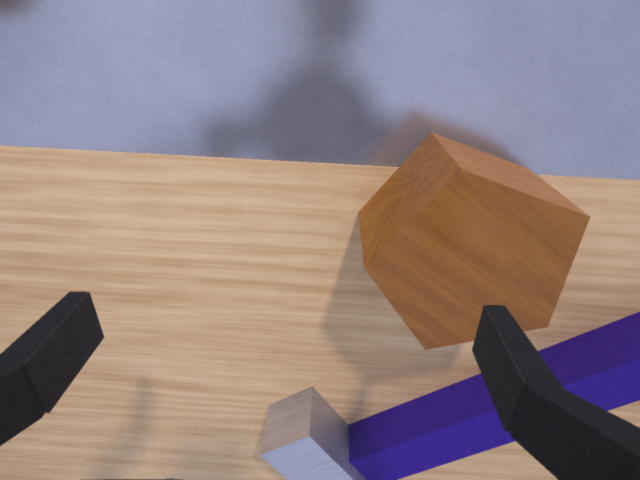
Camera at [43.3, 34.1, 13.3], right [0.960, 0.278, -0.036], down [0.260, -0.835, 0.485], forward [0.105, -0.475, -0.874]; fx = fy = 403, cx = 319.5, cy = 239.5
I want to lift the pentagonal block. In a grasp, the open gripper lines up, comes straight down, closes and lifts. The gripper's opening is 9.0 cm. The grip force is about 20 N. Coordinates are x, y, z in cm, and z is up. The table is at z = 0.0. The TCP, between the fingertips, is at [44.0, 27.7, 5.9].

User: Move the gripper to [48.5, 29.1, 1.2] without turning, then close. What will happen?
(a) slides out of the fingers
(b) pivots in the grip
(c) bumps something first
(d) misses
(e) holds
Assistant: e
